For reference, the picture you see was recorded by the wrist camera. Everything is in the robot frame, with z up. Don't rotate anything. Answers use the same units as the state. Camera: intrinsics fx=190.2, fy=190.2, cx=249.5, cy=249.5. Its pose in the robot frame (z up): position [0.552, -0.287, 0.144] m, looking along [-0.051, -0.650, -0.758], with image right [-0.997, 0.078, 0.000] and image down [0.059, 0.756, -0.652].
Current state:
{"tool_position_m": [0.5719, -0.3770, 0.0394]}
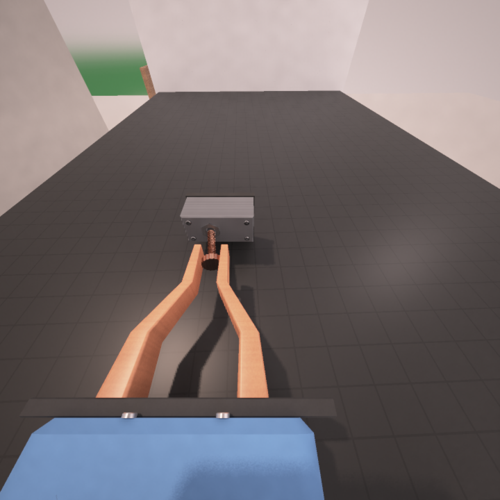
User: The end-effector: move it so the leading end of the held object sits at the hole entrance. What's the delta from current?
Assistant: [0.0005, -0.0006, 0.0004]
